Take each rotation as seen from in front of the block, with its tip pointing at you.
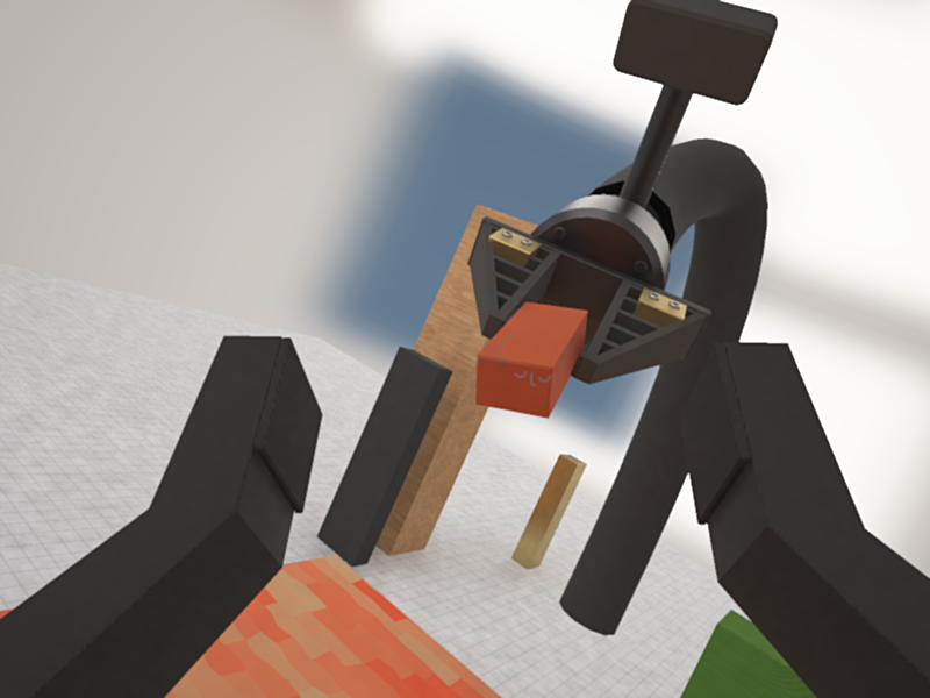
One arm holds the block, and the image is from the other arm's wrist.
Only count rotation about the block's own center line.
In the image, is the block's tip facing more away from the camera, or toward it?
Toward

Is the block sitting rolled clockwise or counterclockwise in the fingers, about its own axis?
Counterclockwise

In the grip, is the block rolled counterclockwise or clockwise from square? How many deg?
Counterclockwise, 16°
